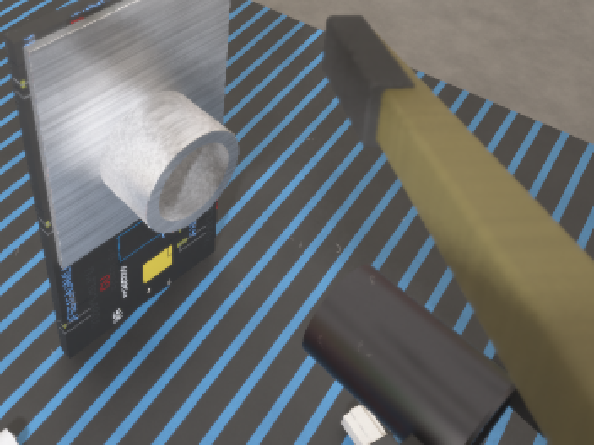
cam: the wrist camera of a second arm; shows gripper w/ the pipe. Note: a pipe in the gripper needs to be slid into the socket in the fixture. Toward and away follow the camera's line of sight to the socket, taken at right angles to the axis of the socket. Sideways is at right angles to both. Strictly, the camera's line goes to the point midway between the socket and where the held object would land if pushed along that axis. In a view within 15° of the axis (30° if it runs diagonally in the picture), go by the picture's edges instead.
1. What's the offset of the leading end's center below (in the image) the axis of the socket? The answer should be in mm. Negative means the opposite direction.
0.3
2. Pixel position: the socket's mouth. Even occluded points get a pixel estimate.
(194, 182)
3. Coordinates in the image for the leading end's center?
(338, 307)
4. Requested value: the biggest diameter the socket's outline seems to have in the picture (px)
94
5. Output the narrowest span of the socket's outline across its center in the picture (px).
46
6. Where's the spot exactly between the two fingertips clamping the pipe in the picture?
(448, 404)
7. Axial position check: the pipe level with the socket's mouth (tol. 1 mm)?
No
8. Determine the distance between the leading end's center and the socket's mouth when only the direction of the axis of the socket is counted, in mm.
68.1
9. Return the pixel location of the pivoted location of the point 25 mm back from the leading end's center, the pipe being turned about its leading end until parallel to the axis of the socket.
(406, 365)
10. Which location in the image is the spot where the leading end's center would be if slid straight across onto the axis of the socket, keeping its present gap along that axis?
(339, 307)
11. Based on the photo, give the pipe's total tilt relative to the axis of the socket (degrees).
0.3
